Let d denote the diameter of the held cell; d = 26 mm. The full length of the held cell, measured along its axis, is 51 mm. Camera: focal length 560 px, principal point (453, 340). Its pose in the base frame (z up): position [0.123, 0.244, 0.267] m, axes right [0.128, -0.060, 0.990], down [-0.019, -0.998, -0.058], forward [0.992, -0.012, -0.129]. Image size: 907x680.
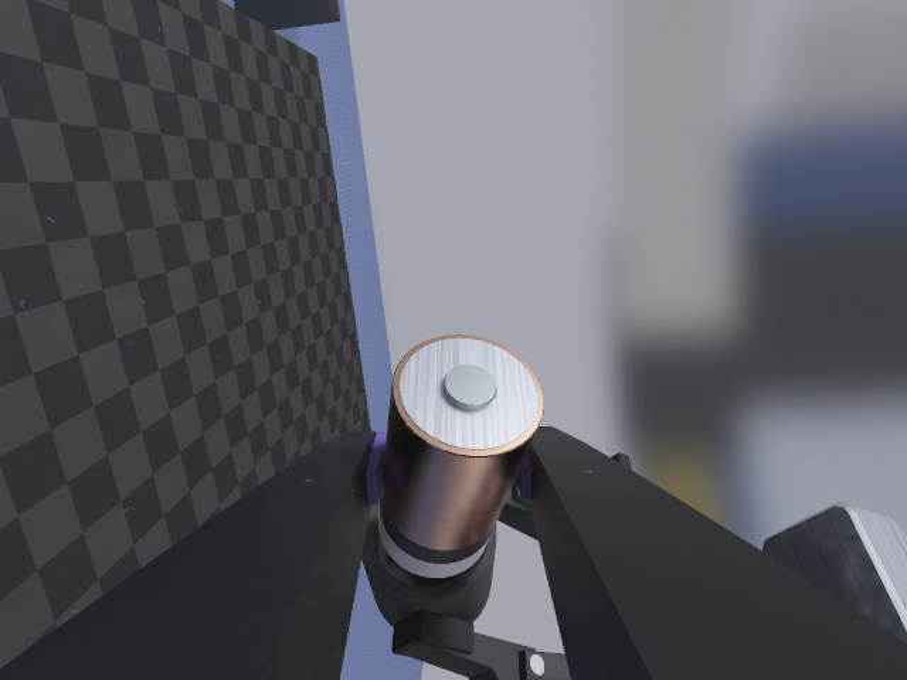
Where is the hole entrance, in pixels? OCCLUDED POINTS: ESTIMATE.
(427, 528)

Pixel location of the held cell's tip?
(434, 521)

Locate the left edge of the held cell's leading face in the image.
(378, 524)

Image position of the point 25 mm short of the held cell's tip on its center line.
(449, 466)

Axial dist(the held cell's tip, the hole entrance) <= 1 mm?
no

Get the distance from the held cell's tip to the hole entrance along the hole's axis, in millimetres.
8.2 mm

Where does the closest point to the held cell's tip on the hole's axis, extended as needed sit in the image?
(425, 512)

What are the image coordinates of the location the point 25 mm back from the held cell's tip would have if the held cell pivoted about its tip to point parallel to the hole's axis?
(430, 466)

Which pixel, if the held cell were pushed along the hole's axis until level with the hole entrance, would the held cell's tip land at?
(435, 536)

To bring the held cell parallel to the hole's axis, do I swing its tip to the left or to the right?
right

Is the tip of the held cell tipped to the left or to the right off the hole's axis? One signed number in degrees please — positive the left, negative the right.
8.6

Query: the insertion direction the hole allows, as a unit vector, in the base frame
[0.71, -0.69, -0.13]

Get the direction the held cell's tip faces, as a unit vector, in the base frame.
[0.68, -0.68, -0.27]

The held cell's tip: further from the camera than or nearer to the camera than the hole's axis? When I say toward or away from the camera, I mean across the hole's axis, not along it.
nearer

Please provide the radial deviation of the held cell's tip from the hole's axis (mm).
3.0 mm
